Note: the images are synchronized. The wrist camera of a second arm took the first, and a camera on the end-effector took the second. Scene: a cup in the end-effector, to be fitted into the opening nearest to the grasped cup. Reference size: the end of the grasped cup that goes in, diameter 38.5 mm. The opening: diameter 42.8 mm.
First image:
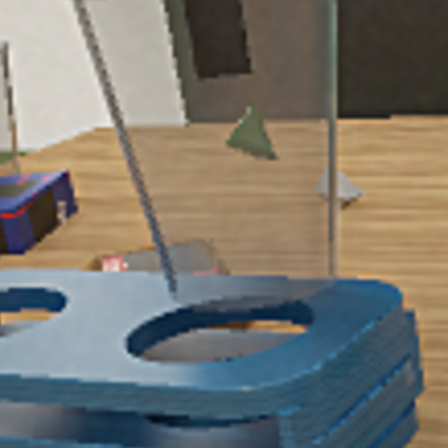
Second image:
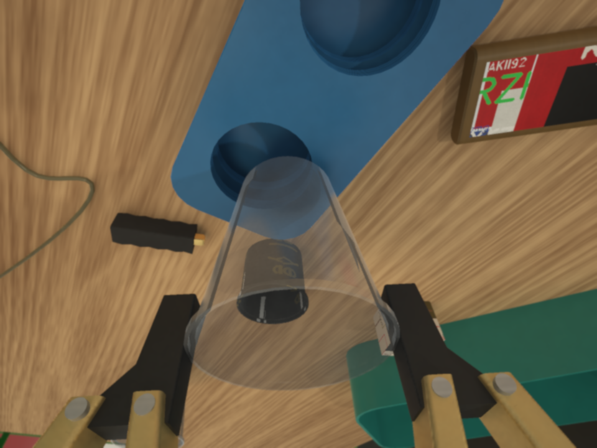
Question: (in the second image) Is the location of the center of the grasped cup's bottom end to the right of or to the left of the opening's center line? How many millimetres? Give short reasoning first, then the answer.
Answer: Leading end at (287, 195), opening at (262, 170)
Gap along the axis ≈ 5.8 mm
Pushed straight in, it lands at (286, 187)
Its miss has a component of 25.2 px to the right
Scale that way ≈ 2.33 px/mm
Offset = 25.2 / 2.33 = 10.8 mm
So: Right, 10.8 mm

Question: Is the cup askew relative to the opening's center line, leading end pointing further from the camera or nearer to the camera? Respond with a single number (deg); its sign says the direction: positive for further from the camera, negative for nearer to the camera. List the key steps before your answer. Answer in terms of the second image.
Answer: Leading end at (287, 195)
50 mm back along its center line: (291, 293)
If it were straight, that would be at (289, 292)
The difference has a component of 0.4 px further from the camera
At about 1.88 px/mm, that's 0.4 / 1.88 = 0.2 mm
Its back end leans asin(0.2 / 50) = 0° that way
So: 0

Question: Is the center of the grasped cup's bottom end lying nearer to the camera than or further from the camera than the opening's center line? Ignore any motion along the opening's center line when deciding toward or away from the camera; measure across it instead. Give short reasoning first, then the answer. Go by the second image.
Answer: The second image: leading end at (287, 195), opening at (262, 170)
The first image: leading end at (255, 283), opening at (220, 327)
Let g be the gap along the axis, d the offset away from the second image's camera, and s the offset to the right in the second image
s ≈ 10.8 mm
In the second image it looks 9.6 mm out along the axis: 0.55 g + 0.83 d - 0.06 s = 9.6
In the first image it looks 8.6 mm out along the axis: 0.95 g - 0.04 d + 0.31 s = 8.6
Solving: g = 5.9 mm, d = 8.4 mm
So: Further

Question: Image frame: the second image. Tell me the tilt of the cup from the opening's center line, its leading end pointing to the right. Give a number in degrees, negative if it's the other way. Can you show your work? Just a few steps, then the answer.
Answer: Leading end at (287, 195)
50 mm back along its center line: (291, 293)
If it were straight, that would be at (289, 292)
The difference has a component of 2.1 px to the right
At about 3.16 px/mm, that's 2.1 / 3.16 = 0.7 mm
Its back end leans asin(0.7 / 50) = 1° that way, so its leading end points to the left
So: -1
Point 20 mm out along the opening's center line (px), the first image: (204, 241)
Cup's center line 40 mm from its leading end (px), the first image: (226, 108)
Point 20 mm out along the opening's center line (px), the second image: (259, 199)
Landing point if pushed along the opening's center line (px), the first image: (260, 307)
